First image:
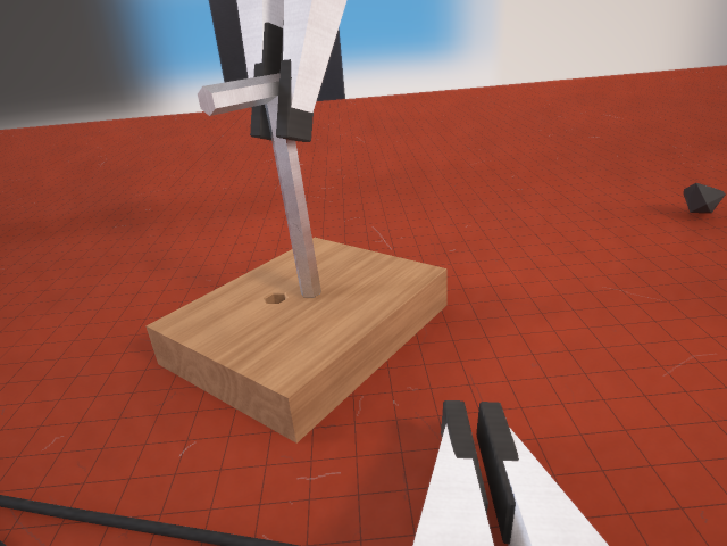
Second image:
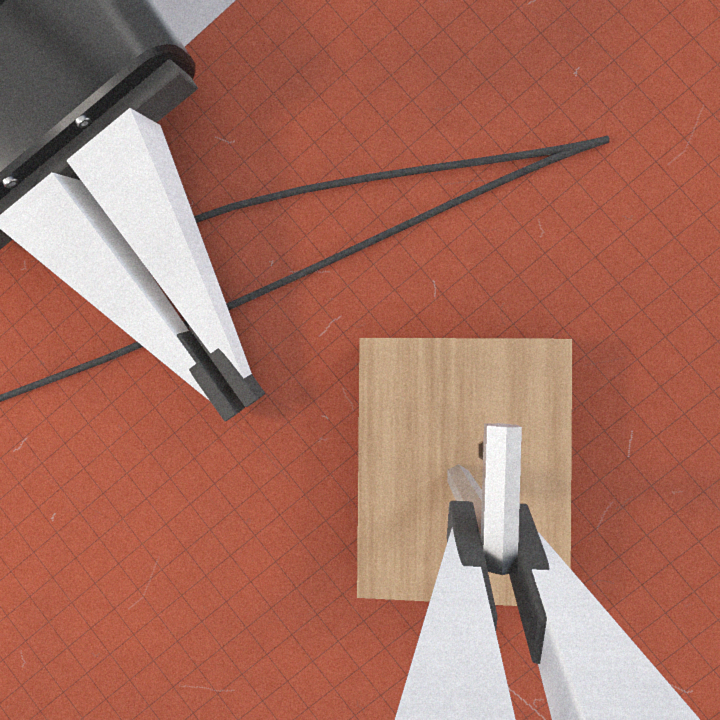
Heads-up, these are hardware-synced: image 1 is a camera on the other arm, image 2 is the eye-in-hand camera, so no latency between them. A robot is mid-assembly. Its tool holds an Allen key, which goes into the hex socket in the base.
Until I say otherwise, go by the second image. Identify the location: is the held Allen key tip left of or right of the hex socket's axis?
left

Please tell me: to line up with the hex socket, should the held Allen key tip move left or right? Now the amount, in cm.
right, 1.1 cm

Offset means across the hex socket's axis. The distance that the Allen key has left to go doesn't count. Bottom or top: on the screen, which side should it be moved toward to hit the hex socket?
top

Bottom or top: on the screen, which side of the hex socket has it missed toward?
bottom

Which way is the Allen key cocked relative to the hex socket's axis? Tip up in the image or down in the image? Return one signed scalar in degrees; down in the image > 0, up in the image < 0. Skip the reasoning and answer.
0

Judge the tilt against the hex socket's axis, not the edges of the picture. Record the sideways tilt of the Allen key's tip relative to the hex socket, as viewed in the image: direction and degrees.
Left, 3°

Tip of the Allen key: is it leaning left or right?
Left.
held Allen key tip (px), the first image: [311, 294]
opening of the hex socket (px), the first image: [275, 297]
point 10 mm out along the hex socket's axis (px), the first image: [271, 275]
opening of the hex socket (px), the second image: [489, 451]
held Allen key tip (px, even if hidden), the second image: [457, 475]
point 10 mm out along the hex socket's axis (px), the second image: [493, 456]
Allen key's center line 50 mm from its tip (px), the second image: [479, 515]
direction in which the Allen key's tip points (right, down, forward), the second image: [0.05, 0.00, 1.00]
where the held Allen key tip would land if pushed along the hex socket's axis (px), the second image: [457, 475]
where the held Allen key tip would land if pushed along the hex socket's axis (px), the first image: [311, 294]
